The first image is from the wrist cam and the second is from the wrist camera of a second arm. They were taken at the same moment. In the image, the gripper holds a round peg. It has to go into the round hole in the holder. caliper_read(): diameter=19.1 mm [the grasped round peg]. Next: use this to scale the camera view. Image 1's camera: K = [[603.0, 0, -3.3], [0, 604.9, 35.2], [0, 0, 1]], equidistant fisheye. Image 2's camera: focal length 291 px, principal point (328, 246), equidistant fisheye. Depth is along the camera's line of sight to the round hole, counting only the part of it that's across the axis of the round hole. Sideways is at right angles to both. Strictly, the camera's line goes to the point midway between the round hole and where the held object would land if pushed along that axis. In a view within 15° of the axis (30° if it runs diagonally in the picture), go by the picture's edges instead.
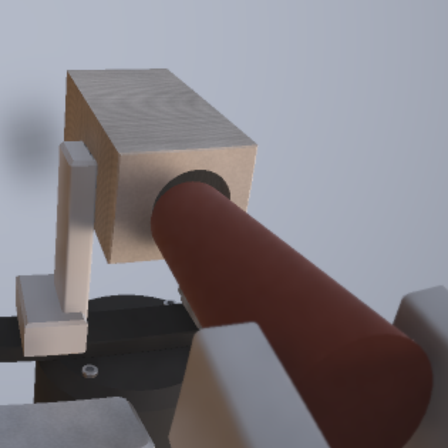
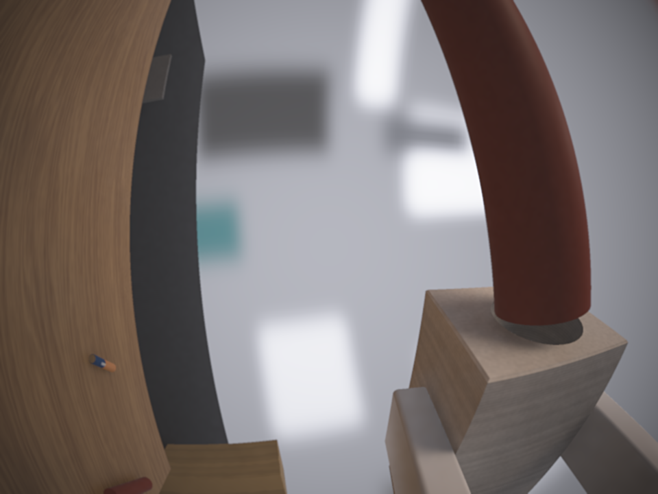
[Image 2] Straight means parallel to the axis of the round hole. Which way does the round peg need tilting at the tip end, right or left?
Left
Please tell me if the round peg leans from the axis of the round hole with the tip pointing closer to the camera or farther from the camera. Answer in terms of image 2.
closer
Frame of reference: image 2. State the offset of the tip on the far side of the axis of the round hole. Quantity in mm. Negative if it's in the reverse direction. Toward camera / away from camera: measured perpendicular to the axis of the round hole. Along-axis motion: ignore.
-2.2
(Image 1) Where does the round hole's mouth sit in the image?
(192, 208)
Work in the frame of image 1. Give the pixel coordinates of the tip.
(190, 221)
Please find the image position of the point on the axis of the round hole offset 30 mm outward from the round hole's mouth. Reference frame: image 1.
(242, 277)
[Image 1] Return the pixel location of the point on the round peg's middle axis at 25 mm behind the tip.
(217, 252)
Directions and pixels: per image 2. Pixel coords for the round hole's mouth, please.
(538, 316)
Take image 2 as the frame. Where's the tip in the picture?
(542, 306)
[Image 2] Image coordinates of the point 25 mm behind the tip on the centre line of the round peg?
(527, 167)
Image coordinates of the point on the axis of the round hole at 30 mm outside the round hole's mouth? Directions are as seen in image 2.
(565, 155)
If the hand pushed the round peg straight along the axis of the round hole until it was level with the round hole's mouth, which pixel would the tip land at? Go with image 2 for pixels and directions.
(538, 321)
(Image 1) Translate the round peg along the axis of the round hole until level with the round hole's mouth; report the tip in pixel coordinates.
(186, 215)
